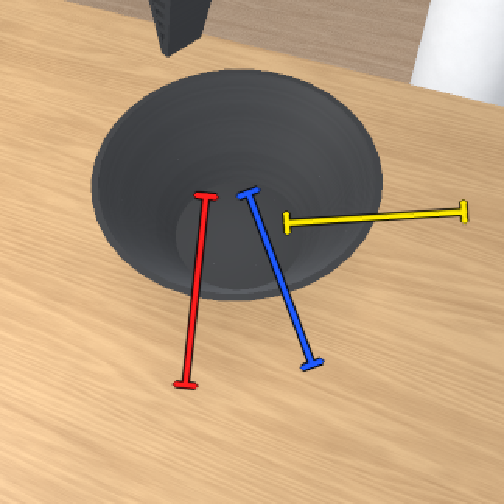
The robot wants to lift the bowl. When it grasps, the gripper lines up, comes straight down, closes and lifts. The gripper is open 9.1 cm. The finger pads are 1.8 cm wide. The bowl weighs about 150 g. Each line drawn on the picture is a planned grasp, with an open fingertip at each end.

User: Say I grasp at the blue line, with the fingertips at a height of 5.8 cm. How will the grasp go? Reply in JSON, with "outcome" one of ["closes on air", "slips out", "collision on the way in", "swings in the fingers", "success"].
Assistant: {"outcome": "swings in the fingers"}
